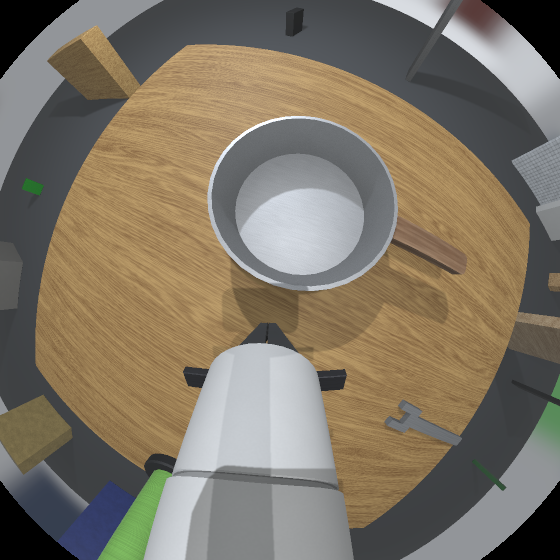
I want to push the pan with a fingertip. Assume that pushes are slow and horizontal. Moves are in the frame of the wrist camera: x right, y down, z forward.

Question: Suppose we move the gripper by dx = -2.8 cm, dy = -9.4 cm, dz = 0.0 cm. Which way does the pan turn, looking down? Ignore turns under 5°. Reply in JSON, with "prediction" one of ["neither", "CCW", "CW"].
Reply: {"prediction": "CW"}

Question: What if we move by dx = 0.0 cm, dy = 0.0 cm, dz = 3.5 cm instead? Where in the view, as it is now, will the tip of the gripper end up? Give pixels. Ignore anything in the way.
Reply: (270, 317)

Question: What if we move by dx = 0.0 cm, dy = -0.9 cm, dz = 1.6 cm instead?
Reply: (269, 311)
